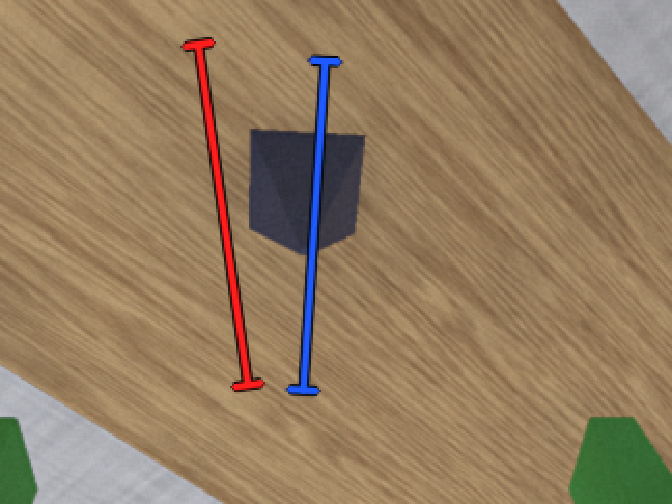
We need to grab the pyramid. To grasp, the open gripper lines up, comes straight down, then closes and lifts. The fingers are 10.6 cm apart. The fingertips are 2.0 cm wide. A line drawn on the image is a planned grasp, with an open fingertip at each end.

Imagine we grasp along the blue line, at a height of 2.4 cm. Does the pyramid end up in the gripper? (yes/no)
yes
